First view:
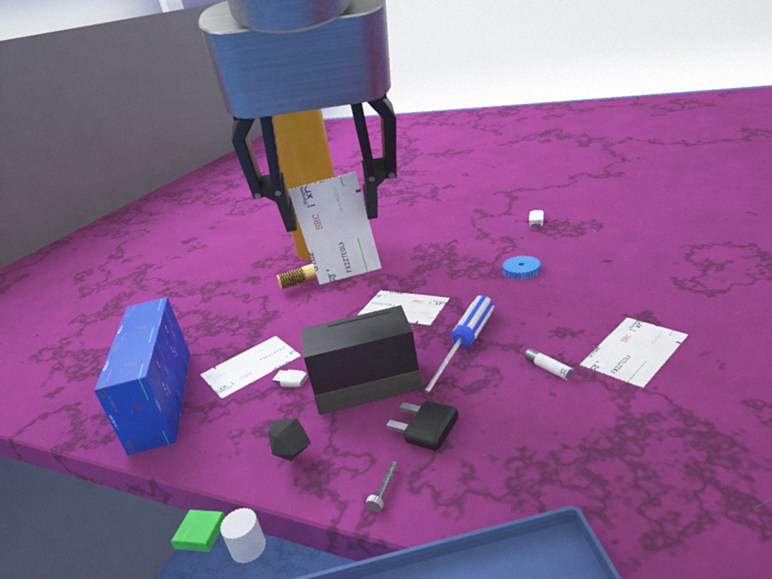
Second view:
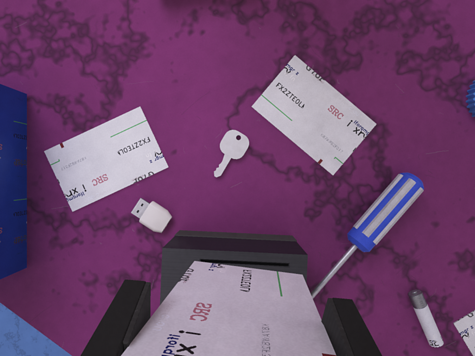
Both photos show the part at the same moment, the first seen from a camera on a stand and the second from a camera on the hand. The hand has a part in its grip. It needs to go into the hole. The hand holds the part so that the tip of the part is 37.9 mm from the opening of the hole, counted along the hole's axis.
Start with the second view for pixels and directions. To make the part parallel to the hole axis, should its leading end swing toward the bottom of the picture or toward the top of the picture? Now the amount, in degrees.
0°

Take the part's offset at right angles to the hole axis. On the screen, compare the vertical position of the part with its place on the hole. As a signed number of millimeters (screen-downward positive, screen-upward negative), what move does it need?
+8 mm

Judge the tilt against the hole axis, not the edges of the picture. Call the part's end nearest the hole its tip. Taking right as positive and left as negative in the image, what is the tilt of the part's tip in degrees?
4°

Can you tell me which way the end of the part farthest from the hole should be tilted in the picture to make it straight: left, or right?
Right

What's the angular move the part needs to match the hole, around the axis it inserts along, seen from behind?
3 degrees counterclockwise

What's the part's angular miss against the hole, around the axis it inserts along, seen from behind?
3 degrees clockwise
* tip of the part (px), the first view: (350, 276)
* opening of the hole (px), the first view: (359, 318)
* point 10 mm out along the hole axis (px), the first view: (357, 309)
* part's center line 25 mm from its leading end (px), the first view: (342, 250)
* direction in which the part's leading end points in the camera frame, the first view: [0.23, 0.85, 0.48]
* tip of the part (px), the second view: (247, 268)
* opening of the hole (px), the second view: (244, 263)
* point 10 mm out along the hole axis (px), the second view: (244, 268)
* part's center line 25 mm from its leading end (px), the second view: (245, 286)
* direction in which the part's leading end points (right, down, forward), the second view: [0.07, -0.01, 1.00]
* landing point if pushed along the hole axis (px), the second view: (246, 250)
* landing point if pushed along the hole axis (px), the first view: (358, 314)

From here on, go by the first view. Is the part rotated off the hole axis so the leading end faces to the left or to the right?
right

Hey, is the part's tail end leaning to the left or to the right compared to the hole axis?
left
